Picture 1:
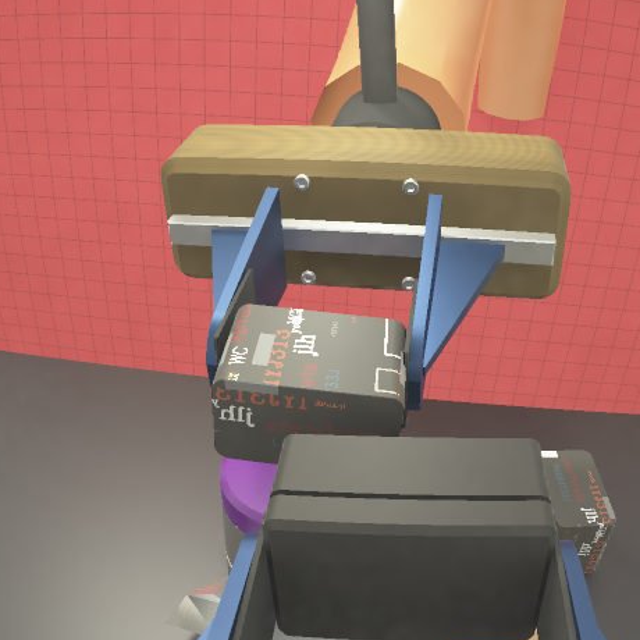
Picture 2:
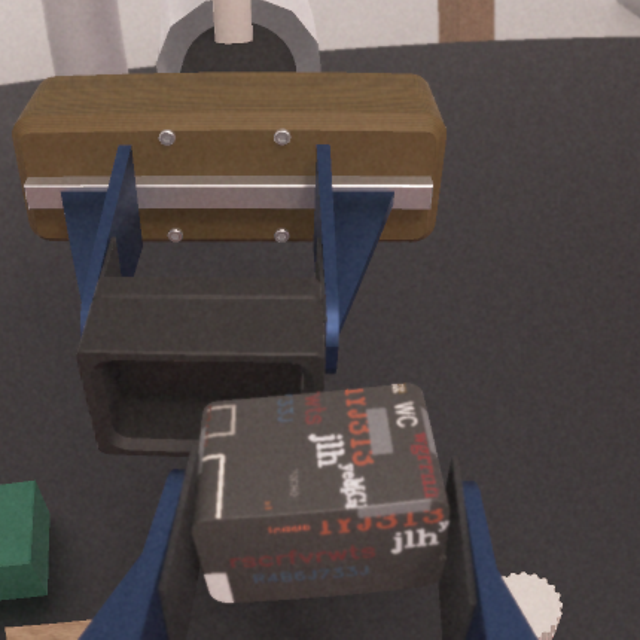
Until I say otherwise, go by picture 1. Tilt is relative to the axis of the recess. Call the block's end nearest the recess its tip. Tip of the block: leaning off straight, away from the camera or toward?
Away
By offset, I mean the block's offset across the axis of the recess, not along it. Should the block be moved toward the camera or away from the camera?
away from the camera
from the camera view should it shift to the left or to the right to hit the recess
to the right
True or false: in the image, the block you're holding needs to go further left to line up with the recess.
False
